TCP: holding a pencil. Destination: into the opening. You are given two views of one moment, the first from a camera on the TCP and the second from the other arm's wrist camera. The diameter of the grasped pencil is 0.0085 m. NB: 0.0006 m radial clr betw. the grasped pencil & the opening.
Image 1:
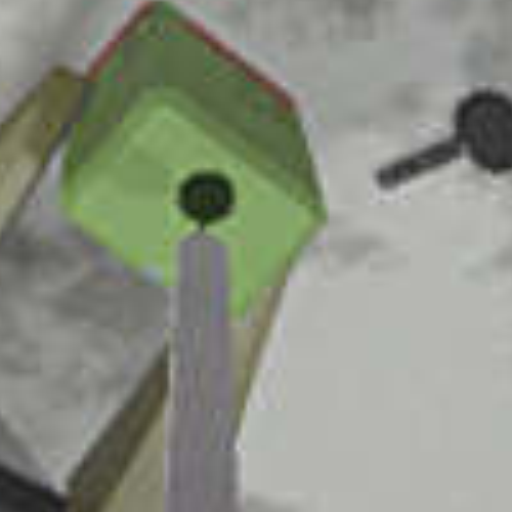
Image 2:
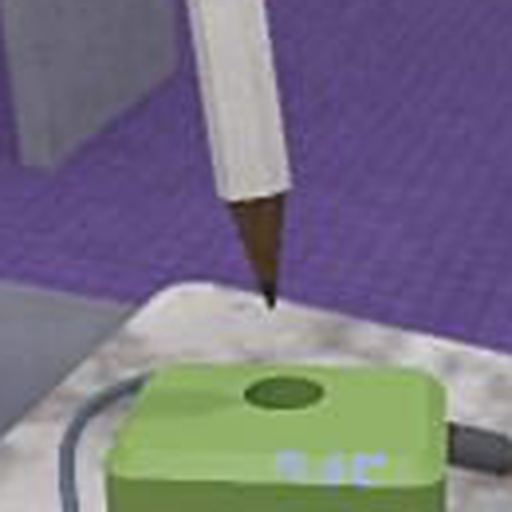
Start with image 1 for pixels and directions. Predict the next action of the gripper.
Tilt the pencil's back end 2° to the right and 8° away from the viewer, pivoting on its leading end. Shift the pencil 1.3 mm to the right. Then slide it straight in.
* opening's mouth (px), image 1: (206, 197)
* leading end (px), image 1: (201, 228)
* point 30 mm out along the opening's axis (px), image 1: (217, 283)
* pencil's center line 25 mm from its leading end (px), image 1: (201, 282)
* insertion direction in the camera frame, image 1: [-0.05, -0.31, 0.95]
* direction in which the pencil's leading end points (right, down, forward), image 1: [0.00, -0.18, 0.98]
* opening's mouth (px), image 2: (283, 392)
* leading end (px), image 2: (272, 307)
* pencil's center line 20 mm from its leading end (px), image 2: (246, 139)
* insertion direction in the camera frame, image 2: [0.03, 0.96, 0.27]
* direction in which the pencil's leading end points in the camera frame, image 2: [0.15, 0.97, 0.18]
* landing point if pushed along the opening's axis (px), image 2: (274, 395)
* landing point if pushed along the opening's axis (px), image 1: (198, 198)

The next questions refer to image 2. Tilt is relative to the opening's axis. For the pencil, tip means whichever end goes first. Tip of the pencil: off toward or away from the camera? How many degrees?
Toward, 5°

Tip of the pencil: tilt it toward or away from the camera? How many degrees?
Away, 5°
